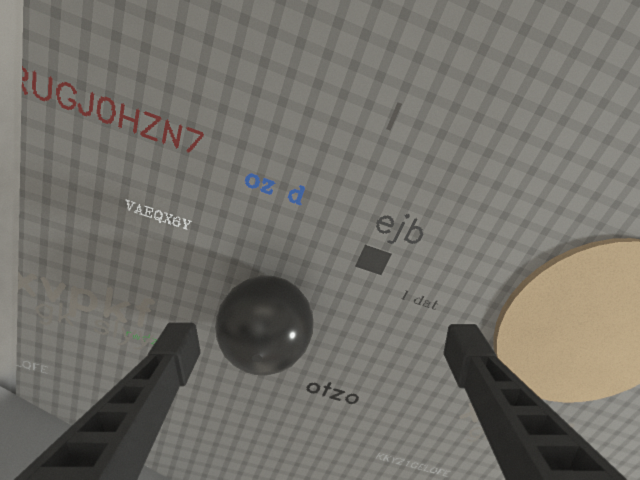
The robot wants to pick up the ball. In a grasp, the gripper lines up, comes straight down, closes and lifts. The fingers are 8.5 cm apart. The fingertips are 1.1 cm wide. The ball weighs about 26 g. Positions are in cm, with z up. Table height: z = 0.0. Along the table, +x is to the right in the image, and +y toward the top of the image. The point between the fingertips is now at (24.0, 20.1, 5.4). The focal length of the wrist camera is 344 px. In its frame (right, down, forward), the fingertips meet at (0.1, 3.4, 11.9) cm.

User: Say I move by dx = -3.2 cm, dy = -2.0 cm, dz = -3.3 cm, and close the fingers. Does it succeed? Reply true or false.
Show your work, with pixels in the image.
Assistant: Open fingertips: (158, 326) and (344, 327)
Their height above the table: 2.2 cm
Way in: clear.
The fingers overlap it by 2.2 cm from their tips.
Width at the pads: 4.3 cm
Once gripped, the pads press on it about 5° from head-on.
Weight: about 26 g
Center of mass: (265, 323), 0.2 cm horizontally from the middle of where it's gripped
The pads can hold that.
Answer: true

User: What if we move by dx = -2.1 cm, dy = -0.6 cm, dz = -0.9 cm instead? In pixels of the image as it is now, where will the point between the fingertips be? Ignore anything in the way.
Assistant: (264, 336)

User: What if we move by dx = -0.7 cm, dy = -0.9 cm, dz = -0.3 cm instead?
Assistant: (303, 352)

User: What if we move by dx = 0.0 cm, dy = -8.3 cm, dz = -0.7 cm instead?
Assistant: (321, 473)
